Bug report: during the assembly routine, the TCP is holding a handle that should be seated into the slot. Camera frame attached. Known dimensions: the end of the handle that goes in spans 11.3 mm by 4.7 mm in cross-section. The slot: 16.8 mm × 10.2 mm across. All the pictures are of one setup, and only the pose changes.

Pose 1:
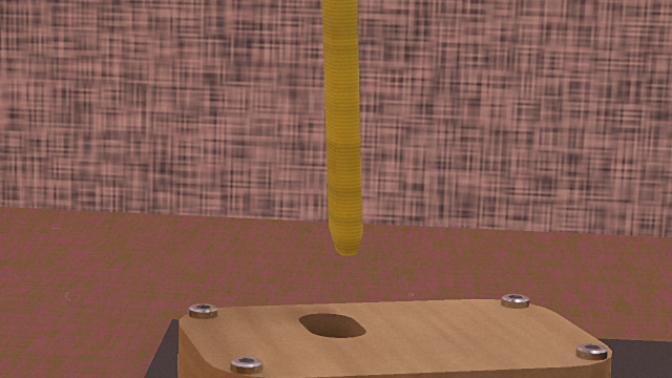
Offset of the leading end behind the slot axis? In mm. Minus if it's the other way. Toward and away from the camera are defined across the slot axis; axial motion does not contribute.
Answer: 7.1

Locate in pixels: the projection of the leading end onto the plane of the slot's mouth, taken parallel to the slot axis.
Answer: [343, 315]

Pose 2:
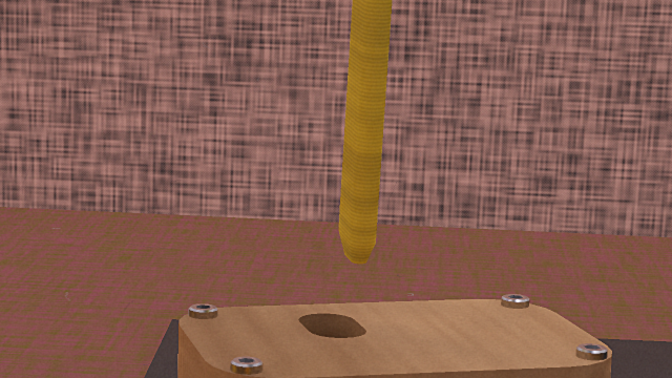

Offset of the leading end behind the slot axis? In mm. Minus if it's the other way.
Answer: 1.2

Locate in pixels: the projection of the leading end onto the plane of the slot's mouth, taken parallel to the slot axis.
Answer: [352, 324]

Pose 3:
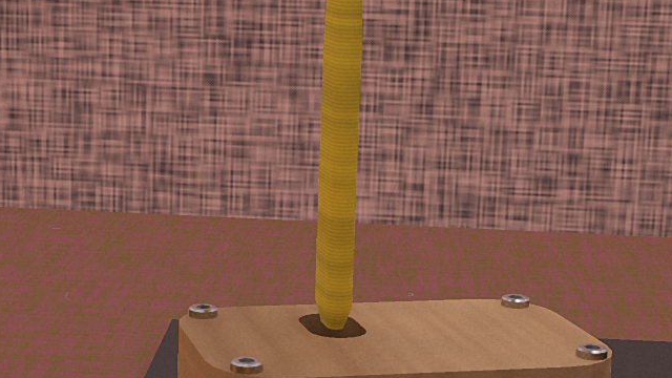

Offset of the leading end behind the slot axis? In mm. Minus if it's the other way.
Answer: 0.0

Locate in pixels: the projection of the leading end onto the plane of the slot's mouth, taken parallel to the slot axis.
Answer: [332, 325]

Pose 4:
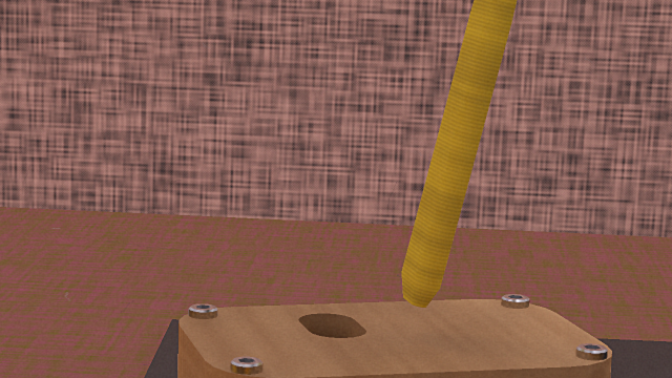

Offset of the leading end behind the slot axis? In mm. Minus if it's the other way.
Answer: -5.3

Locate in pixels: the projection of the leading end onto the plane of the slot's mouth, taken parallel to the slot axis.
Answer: [413, 336]

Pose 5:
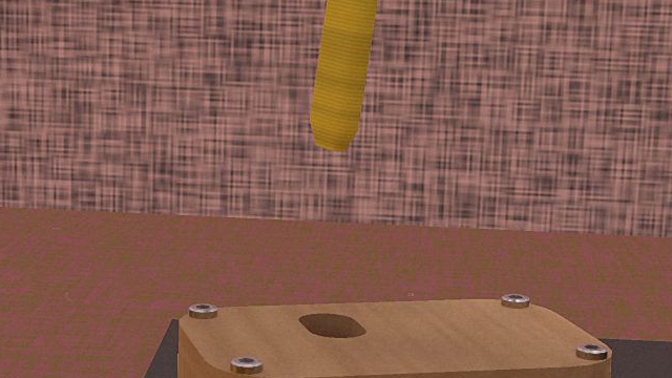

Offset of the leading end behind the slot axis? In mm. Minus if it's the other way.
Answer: -2.4

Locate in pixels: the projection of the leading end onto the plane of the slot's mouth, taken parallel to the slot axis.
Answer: [323, 328]

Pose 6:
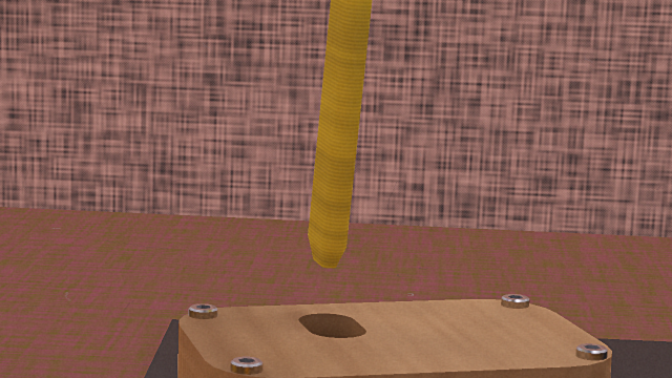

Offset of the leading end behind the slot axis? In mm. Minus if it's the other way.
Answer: 4.0

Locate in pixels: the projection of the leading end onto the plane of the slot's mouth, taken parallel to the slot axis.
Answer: [322, 319]

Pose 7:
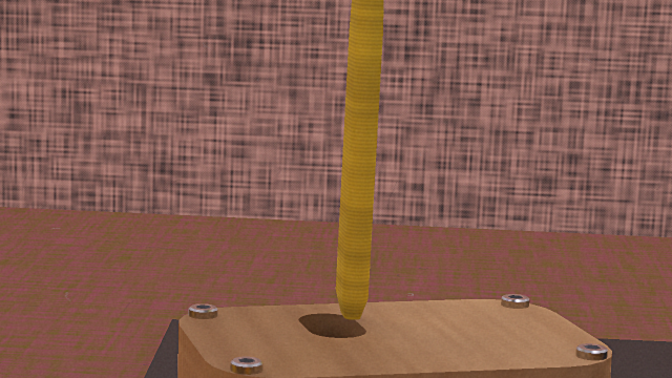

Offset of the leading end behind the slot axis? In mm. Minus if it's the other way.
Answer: 2.4

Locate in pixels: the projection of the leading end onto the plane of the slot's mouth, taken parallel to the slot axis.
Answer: [350, 322]
